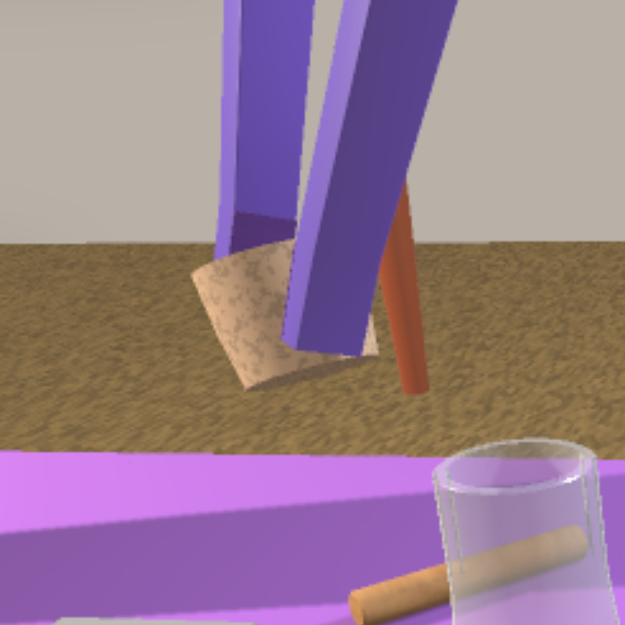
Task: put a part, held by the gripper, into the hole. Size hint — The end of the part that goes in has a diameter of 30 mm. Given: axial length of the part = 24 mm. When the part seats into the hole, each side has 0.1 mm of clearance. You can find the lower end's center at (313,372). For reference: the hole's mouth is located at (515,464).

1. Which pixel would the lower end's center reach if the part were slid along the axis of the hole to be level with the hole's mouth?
(337,501)
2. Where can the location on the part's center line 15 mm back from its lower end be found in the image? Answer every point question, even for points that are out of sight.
(288,301)
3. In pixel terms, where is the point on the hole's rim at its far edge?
(508,443)
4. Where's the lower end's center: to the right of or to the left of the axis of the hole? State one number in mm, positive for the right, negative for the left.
-38
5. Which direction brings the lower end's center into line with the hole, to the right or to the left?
Right
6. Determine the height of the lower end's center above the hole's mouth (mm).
28 mm
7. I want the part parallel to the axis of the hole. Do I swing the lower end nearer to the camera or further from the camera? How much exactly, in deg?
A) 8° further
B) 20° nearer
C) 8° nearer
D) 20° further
D
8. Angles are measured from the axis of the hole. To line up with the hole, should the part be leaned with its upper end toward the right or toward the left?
Its upper end should be leaned toward the right.
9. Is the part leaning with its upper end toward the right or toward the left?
Its upper end is leaning toward the left.
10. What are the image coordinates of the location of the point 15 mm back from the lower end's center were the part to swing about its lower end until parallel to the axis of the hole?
(299,300)
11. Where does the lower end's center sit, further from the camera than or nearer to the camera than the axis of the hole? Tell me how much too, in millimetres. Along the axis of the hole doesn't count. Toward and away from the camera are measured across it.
Nearer, 9 mm
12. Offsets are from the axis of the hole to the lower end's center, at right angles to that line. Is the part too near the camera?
Yes
